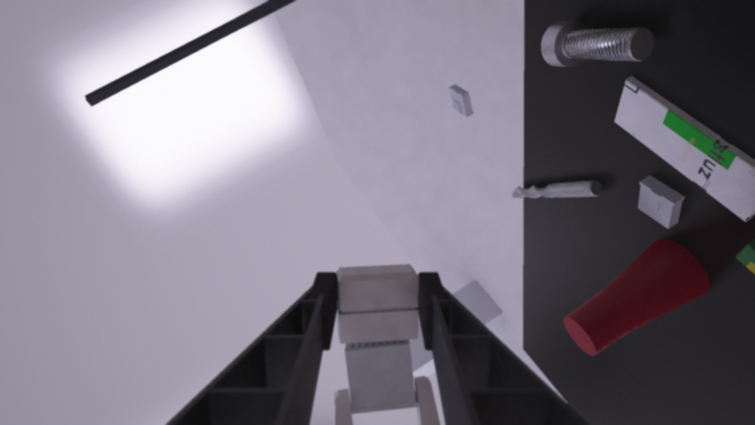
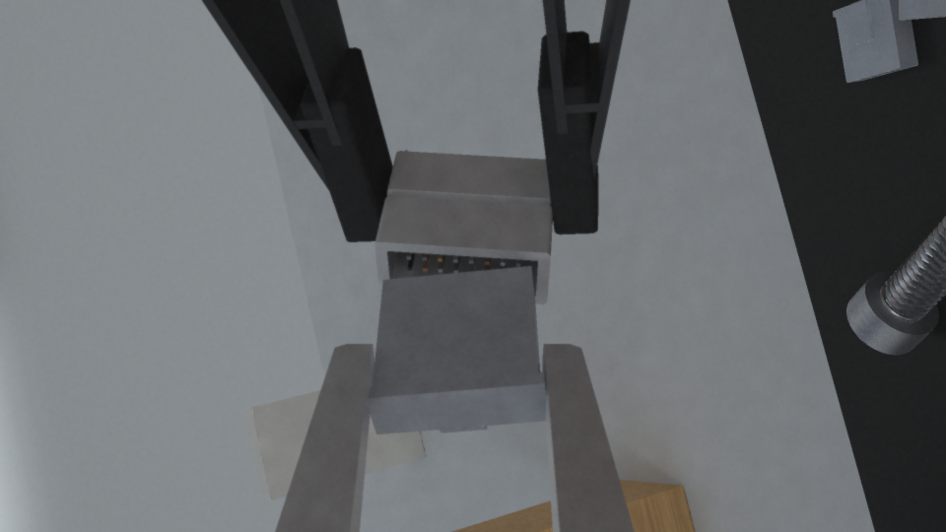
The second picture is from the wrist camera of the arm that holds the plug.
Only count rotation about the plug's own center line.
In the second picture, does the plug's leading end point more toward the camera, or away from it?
Away
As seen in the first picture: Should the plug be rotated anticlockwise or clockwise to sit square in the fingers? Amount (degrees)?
Anticlockwise, 7 degrees
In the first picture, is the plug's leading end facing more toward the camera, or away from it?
Toward
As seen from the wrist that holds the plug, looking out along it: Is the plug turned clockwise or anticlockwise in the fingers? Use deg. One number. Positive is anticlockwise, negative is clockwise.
7
